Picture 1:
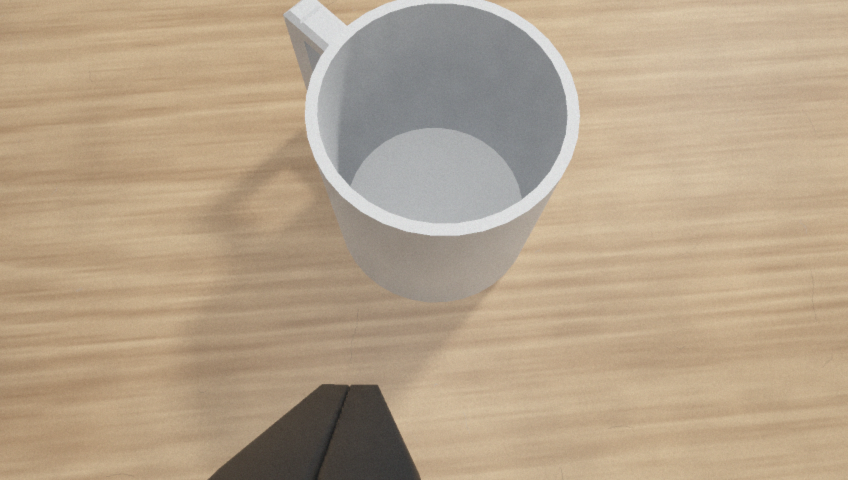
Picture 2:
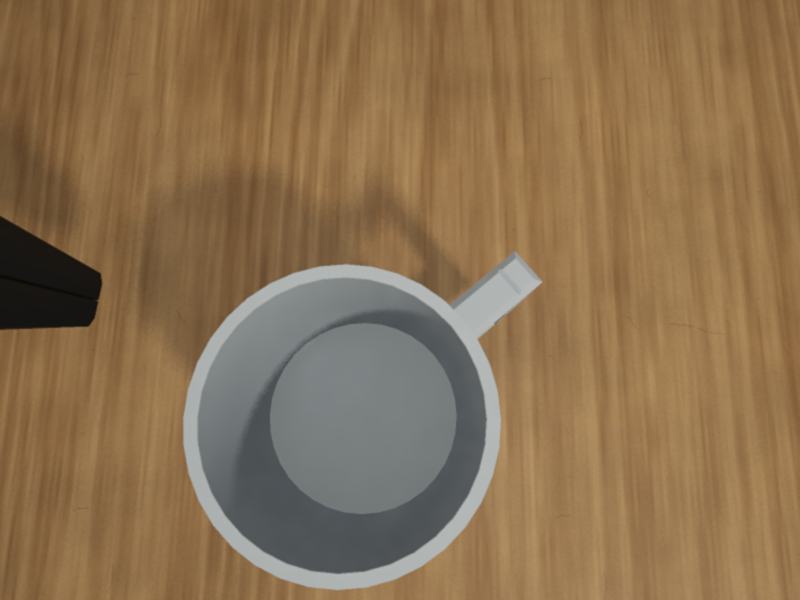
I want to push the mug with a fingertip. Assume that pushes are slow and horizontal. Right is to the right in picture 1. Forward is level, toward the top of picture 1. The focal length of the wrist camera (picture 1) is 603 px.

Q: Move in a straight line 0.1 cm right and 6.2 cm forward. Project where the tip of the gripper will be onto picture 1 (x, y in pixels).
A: (362, 190)

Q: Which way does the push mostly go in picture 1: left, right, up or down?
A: up

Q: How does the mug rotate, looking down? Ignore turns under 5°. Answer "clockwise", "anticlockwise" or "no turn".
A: clockwise
